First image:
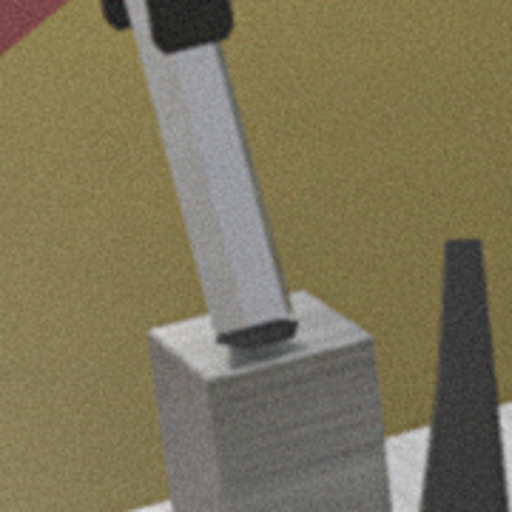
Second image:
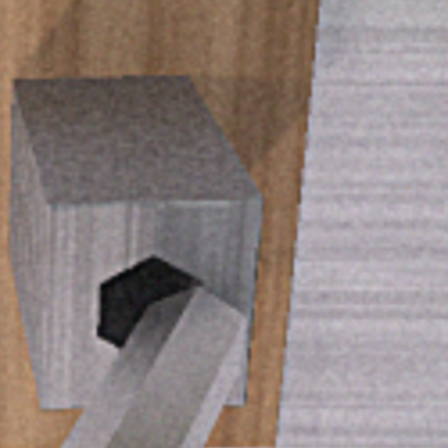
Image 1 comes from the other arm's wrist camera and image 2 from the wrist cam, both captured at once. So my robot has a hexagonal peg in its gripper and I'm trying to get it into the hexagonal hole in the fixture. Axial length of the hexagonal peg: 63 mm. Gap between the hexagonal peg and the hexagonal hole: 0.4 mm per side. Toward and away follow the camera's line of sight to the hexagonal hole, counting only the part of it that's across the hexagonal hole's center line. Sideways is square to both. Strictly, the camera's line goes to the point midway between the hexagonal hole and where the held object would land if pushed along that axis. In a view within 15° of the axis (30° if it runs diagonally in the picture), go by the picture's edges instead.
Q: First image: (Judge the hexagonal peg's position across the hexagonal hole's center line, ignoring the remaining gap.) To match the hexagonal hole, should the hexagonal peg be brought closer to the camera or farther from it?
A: Farther

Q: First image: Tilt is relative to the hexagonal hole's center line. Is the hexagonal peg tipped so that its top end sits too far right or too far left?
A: left

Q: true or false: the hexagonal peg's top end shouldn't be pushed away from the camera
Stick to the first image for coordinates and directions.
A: true

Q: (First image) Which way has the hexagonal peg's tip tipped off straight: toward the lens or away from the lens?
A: Toward the lens, by 20°.

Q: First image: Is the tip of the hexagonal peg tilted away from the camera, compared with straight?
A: No
